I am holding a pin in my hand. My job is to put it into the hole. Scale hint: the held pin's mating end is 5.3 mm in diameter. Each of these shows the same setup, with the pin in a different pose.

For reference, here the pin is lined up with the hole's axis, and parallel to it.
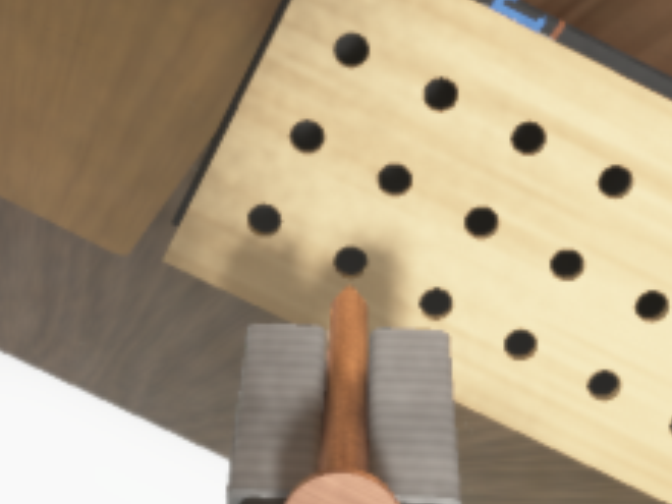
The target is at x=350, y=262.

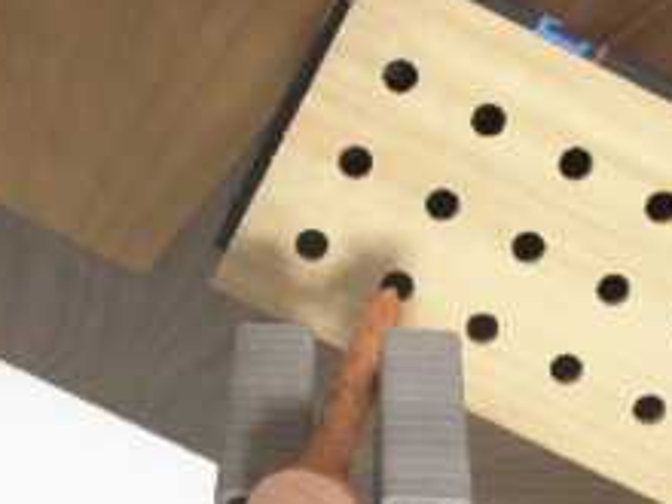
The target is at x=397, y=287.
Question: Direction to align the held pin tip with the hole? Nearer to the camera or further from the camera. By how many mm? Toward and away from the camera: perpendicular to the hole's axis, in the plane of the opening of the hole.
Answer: Further, 4 mm

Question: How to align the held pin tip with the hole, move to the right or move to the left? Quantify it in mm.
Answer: Right, 1 mm

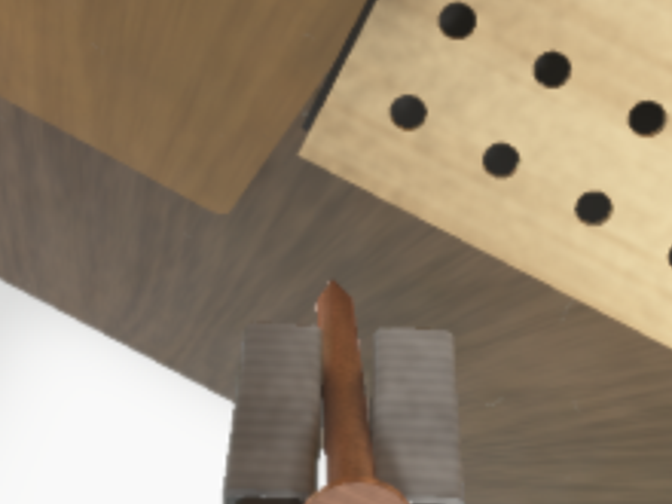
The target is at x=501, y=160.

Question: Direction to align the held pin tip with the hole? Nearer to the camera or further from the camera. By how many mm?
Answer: Nearer, 21 mm

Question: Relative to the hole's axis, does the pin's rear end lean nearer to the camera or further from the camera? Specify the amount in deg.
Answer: Further, 1°

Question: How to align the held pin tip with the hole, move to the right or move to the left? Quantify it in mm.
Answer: Right, 24 mm

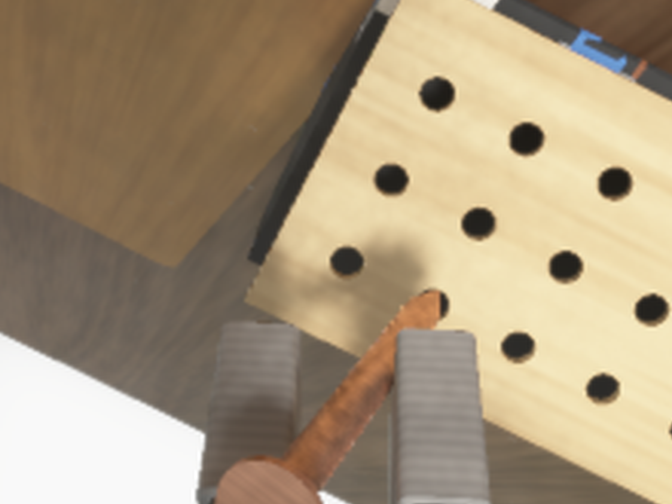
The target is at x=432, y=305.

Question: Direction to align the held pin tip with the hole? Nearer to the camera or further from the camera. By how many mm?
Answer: Further, 7 mm

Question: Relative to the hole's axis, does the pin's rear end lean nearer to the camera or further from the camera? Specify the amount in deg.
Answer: Nearer, 2°

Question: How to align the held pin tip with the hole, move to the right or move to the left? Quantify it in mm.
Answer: Left, 1 mm
